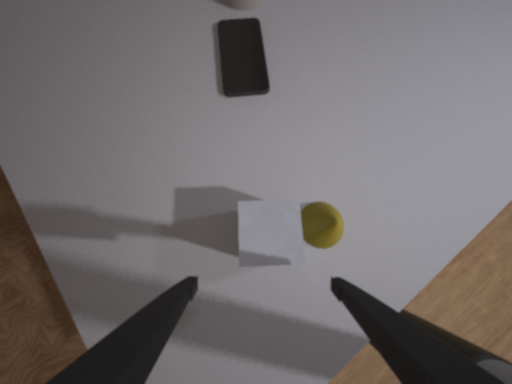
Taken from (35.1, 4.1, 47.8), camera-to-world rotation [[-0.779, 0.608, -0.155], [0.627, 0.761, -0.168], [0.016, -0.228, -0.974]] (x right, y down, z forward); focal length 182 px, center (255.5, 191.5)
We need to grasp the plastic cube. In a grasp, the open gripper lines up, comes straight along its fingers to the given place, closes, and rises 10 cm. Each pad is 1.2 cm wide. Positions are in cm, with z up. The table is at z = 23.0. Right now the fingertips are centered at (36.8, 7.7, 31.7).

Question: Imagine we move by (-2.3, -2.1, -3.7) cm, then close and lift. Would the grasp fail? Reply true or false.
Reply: false

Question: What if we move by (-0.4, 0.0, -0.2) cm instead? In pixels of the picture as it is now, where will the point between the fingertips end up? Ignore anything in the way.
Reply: (268, 278)

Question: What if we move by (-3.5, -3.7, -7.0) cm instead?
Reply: (264, 224)

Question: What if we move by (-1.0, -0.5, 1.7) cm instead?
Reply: (272, 273)

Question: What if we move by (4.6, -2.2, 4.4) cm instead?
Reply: (181, 327)

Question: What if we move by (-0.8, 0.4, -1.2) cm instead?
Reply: (274, 276)

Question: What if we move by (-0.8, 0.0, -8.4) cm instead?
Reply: (265, 261)

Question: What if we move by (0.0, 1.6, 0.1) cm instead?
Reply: (277, 300)

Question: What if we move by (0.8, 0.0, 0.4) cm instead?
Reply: (257, 291)
